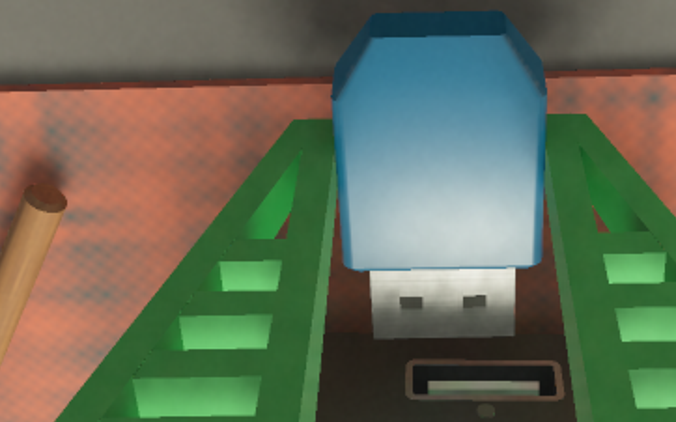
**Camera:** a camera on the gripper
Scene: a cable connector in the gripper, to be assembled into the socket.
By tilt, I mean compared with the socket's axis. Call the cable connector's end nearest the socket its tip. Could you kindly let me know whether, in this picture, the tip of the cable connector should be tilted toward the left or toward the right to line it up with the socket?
The tip should be tilted toward the left.
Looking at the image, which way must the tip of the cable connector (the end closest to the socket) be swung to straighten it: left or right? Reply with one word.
left
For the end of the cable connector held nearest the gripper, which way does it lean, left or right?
left
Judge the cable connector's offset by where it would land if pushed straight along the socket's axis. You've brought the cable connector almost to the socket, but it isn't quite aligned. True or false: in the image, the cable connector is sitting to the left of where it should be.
True
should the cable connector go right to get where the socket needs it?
yes
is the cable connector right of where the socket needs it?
no
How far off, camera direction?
1.8 mm too far from the camera.
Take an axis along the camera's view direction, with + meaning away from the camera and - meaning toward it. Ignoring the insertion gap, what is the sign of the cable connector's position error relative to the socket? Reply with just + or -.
+
